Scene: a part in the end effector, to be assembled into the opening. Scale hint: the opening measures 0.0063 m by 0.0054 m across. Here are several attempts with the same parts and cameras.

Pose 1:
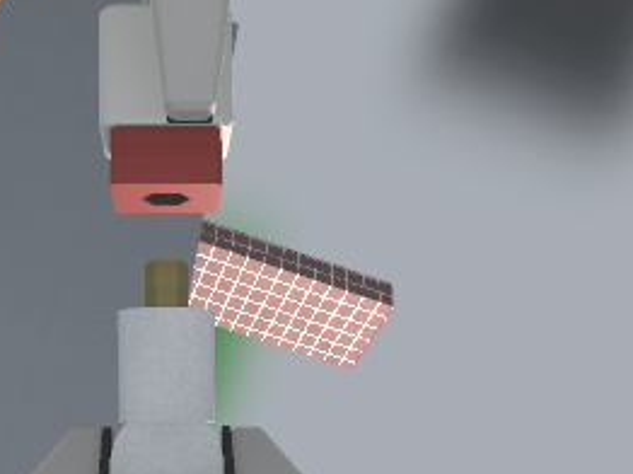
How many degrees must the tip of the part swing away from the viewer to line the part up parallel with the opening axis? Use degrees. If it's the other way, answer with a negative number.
0
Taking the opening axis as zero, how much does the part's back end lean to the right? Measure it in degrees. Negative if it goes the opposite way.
0
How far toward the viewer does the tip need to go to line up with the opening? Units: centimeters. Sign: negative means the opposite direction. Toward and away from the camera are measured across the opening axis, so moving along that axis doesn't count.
0.00
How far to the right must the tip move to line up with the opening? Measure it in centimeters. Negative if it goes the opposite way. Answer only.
0.00
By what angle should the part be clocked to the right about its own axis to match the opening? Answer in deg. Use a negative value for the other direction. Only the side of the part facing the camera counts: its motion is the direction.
0

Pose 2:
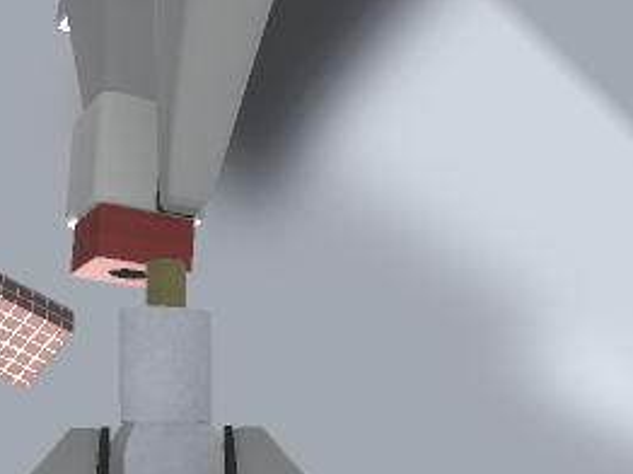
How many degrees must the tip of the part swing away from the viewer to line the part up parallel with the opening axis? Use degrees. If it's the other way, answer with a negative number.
1
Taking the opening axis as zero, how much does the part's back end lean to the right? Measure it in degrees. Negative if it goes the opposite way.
4
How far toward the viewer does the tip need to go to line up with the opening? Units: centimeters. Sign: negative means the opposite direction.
-1.05
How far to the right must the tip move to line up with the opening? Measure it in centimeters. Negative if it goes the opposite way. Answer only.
-0.50
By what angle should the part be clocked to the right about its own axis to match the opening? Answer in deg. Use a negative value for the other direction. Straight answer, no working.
-1

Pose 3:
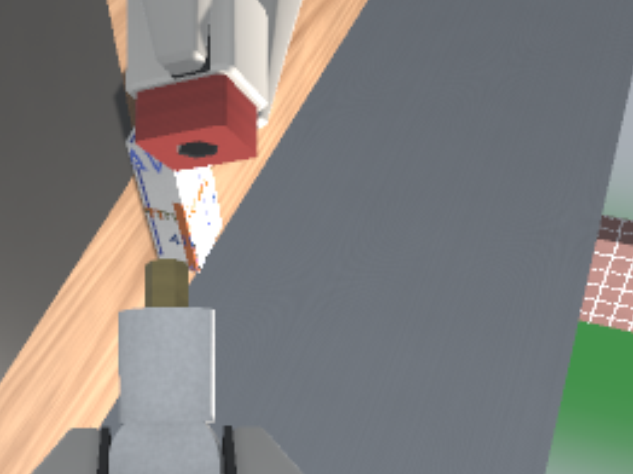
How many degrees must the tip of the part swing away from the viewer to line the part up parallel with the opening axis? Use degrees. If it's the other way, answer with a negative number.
2
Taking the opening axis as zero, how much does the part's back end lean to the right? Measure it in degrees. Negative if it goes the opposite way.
1
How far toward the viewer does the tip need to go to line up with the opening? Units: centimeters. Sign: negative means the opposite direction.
-1.09
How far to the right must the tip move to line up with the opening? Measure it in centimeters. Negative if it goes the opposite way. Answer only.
0.44
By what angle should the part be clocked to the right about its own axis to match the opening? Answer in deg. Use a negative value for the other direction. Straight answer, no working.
-19

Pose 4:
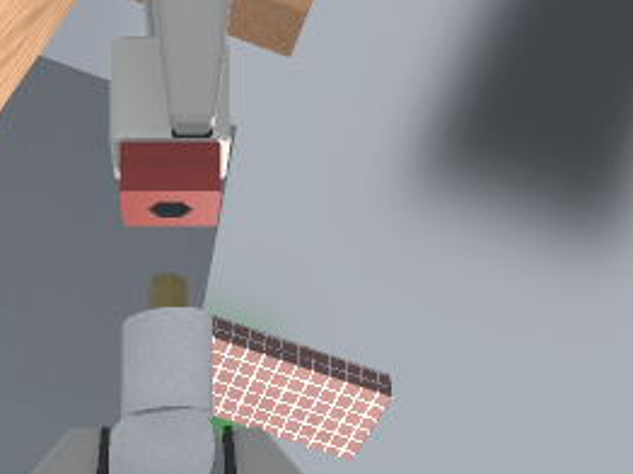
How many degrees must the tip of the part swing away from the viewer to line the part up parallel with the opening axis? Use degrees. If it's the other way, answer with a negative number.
-15
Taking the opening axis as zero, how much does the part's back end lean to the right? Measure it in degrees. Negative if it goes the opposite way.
0
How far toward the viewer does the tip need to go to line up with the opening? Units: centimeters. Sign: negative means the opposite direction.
-0.17
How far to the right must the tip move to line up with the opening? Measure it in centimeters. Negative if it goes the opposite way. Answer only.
0.05

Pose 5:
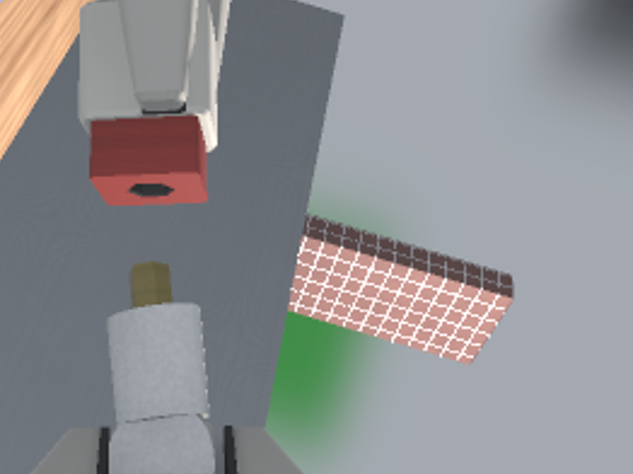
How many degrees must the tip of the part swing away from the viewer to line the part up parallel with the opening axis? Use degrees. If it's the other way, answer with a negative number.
-7
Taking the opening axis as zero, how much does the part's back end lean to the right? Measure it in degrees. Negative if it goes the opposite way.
5
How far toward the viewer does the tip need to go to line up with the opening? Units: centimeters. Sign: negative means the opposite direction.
0.16
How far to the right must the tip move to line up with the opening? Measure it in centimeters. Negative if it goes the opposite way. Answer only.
0.03
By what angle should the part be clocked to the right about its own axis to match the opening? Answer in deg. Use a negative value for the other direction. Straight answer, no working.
9

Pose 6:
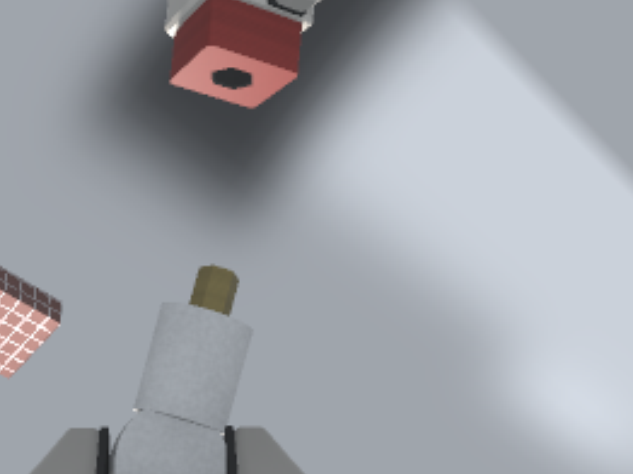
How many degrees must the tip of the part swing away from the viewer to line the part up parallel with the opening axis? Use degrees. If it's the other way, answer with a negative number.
-4
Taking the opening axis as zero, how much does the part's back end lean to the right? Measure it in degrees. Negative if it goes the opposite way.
-9
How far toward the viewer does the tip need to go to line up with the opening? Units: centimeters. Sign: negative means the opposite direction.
-0.19
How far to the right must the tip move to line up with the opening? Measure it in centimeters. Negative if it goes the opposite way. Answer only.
-0.08
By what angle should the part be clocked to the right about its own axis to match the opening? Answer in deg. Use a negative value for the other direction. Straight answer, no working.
15

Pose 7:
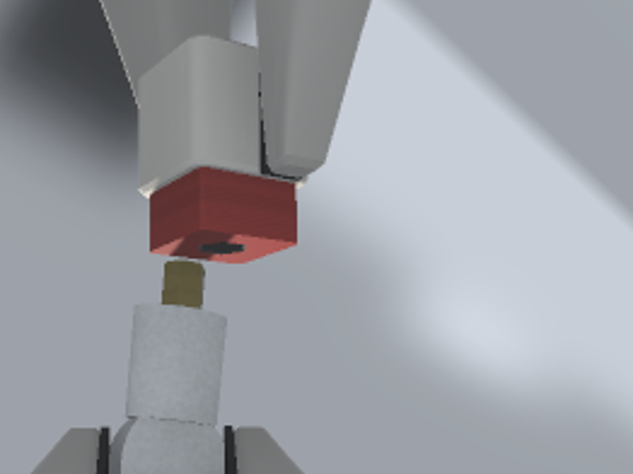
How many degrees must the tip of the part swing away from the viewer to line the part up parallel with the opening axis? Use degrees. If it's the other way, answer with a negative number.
-3
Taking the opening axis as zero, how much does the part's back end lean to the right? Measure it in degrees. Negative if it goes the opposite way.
-5
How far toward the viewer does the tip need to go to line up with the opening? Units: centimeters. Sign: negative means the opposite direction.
0.77
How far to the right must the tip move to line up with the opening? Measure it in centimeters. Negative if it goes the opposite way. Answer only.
0.50
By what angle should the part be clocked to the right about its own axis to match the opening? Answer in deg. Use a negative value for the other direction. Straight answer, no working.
10

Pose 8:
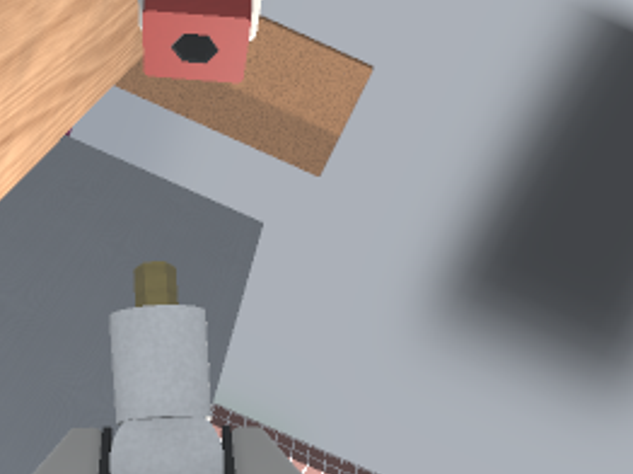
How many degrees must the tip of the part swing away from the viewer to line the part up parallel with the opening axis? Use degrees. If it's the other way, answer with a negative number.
6
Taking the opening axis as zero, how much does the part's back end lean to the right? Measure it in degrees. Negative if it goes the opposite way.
9
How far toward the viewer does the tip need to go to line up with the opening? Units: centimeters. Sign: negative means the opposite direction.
0.91
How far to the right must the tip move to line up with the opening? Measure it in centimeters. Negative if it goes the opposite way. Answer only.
0.28
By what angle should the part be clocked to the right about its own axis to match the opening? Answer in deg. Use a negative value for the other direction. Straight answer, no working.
0
